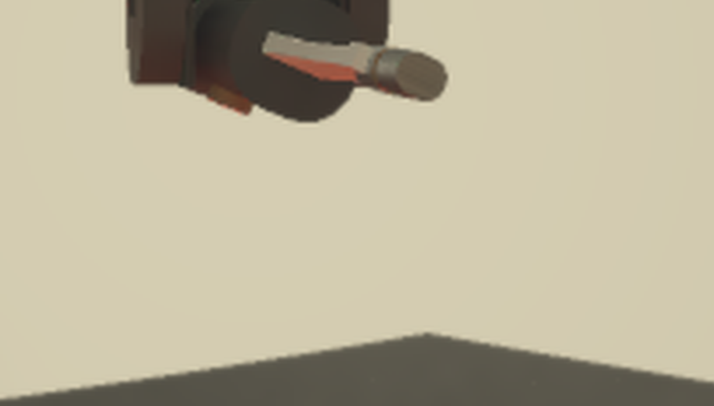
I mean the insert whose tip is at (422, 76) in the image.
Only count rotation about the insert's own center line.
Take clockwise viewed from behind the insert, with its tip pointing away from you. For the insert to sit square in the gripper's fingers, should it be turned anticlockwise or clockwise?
Clockwise
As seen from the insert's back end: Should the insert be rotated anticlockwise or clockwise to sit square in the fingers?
Clockwise
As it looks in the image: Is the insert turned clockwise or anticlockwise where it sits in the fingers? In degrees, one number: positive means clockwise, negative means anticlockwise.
22
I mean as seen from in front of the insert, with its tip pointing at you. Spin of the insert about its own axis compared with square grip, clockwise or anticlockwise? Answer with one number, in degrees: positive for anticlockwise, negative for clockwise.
-22
